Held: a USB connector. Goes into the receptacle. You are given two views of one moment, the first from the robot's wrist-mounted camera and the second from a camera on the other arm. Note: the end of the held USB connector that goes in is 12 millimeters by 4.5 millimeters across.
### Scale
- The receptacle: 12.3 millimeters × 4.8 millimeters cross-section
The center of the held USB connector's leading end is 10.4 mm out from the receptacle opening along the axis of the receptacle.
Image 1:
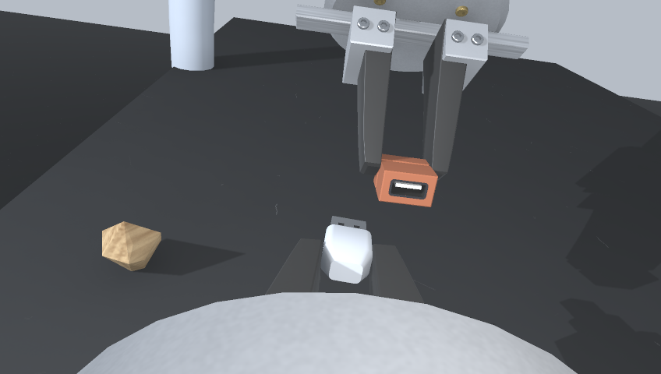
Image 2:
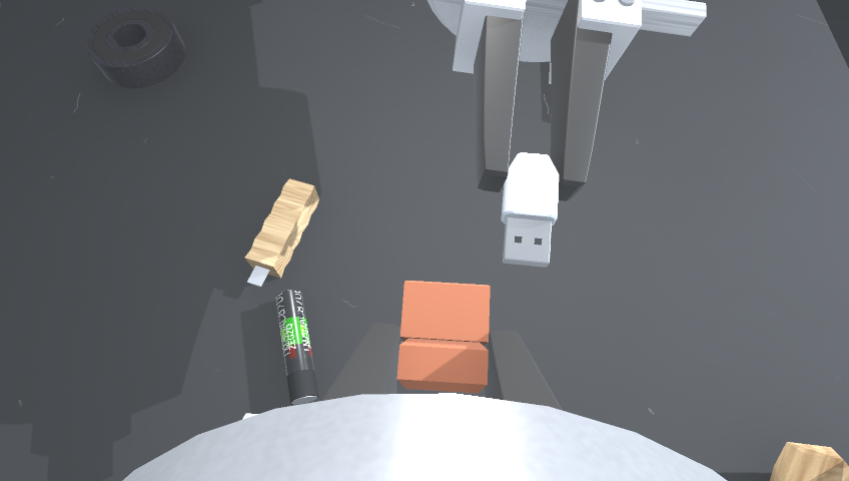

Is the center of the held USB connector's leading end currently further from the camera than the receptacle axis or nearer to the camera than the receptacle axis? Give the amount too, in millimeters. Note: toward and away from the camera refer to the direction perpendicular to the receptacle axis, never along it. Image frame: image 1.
Further, 3 mm
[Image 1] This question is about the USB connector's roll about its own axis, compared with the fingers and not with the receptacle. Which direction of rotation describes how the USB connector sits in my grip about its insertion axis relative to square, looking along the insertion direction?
Clockwise
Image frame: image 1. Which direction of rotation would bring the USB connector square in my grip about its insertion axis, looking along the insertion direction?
Counterclockwise
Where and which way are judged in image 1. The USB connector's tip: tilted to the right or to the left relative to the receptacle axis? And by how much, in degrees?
Right, 3°
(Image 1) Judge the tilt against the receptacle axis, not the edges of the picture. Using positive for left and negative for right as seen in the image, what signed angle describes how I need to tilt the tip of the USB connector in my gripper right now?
3°
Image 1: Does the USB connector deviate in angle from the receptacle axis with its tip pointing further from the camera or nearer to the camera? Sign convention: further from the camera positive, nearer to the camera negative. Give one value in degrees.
1
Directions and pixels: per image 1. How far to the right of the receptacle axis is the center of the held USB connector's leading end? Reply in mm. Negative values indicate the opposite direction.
-24
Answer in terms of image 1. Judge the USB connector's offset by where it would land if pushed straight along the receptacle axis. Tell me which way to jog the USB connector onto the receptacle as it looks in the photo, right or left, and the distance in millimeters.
Right, 24 millimeters
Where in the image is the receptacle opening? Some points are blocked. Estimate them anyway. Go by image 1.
(408, 189)
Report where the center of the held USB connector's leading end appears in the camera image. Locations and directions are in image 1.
(348, 224)
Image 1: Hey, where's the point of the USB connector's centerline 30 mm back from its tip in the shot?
(345, 270)
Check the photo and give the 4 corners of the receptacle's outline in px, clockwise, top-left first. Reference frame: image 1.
(392, 181), (426, 185), (423, 197), (390, 193)
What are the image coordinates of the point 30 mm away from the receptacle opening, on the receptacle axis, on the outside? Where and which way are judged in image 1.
(425, 225)
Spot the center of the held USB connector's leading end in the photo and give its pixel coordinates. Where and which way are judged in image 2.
(525, 263)
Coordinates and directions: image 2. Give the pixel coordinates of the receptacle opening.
(446, 287)
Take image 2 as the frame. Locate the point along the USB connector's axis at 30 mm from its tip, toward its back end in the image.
(532, 161)
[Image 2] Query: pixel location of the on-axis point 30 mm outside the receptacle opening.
(452, 173)
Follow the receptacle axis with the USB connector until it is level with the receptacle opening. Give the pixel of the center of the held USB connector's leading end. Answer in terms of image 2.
(525, 301)
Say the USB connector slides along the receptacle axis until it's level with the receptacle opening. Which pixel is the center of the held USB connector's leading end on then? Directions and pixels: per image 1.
(347, 211)
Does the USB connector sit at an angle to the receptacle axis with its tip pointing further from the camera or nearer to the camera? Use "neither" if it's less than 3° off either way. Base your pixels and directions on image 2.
neither
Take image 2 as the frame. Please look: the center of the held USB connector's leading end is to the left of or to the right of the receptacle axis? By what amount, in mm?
Right, 20 mm
